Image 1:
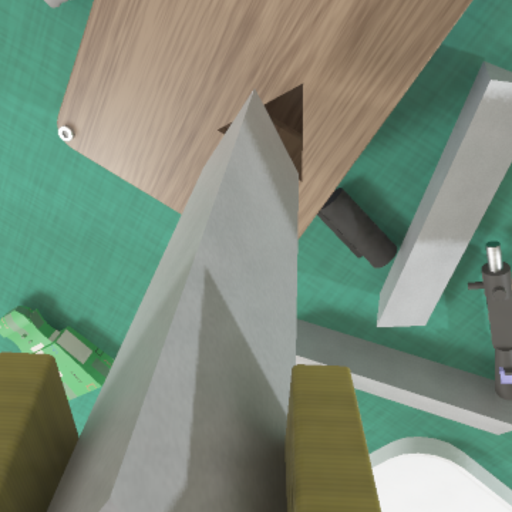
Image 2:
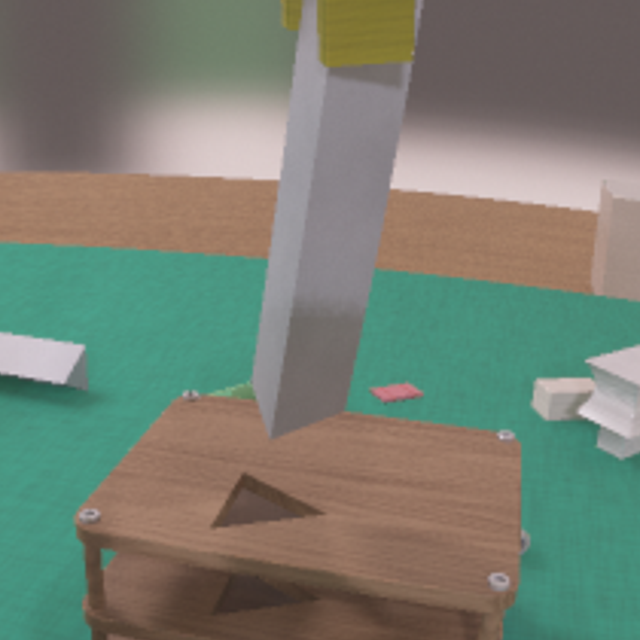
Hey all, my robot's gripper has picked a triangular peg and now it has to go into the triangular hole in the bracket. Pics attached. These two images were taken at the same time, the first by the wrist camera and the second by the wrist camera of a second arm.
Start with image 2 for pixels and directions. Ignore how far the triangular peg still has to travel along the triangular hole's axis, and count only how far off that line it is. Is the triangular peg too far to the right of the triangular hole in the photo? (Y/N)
Y
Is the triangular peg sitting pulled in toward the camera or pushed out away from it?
Pushed out away from the camera, 1.5 mm.
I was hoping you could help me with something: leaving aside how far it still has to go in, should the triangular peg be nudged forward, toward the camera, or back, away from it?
forward
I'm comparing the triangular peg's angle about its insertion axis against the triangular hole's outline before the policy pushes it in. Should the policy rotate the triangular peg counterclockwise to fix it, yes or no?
No.
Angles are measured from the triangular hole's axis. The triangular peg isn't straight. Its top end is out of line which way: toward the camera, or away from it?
toward
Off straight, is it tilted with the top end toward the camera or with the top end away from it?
Top toward
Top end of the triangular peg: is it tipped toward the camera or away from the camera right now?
toward
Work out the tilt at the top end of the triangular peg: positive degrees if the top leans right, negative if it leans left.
+7°
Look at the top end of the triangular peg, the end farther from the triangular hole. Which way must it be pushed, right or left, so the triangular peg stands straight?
Left
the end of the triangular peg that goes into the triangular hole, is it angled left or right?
left
